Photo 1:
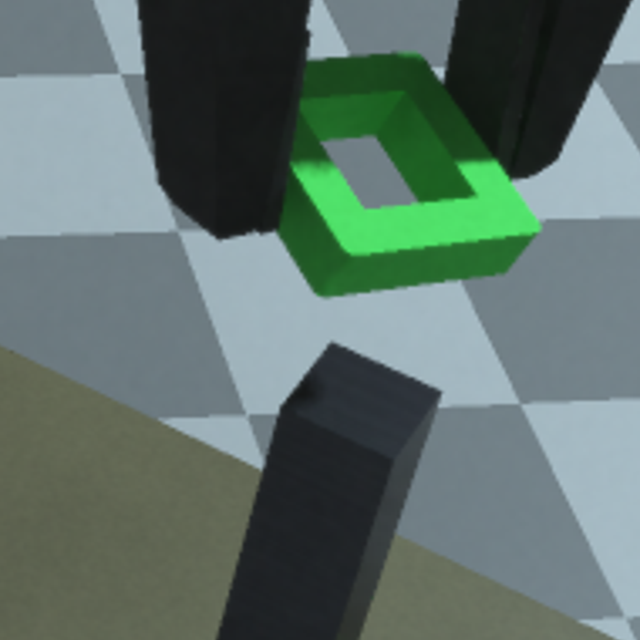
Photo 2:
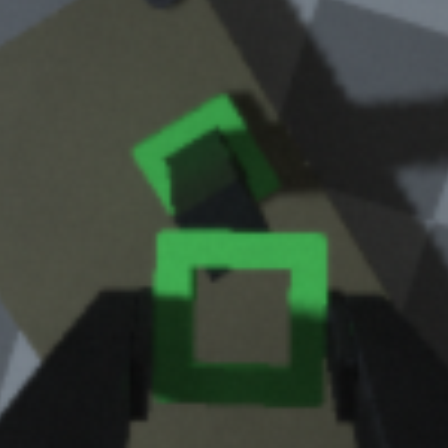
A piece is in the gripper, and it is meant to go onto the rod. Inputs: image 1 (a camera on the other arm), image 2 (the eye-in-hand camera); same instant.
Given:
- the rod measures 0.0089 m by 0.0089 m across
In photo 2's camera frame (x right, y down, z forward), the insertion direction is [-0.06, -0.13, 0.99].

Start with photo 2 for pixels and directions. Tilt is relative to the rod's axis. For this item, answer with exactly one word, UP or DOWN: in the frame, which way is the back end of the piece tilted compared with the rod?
UP
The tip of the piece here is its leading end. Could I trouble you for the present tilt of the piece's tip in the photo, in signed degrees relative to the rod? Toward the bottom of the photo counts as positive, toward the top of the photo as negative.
+12°
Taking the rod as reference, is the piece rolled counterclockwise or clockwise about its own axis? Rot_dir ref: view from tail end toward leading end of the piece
Clockwise
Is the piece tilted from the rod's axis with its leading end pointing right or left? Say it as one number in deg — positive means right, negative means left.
9
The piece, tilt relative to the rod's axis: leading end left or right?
Right
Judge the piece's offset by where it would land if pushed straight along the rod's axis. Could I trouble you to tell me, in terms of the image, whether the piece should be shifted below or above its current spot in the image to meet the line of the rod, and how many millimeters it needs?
Above, 5.5 mm
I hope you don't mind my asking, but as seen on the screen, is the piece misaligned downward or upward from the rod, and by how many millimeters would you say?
Downward, 5.5 mm
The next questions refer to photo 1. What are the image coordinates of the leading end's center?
(353, 194)
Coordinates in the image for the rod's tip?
(362, 399)
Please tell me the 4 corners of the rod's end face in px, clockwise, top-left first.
(331, 341), (442, 391), (394, 460), (280, 407)
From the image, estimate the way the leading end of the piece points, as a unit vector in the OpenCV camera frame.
[-0.30, 0.61, 0.74]
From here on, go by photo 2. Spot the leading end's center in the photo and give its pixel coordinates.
(243, 314)
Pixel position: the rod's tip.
(225, 231)
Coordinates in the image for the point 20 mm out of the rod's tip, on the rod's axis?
(237, 275)
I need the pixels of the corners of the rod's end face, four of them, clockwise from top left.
(172, 219), (237, 179), (277, 242), (212, 282)
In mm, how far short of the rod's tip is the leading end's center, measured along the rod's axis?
15.1 mm
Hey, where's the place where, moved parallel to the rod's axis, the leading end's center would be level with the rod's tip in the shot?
(233, 276)
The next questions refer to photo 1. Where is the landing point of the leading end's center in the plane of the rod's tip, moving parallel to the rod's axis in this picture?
(308, 354)
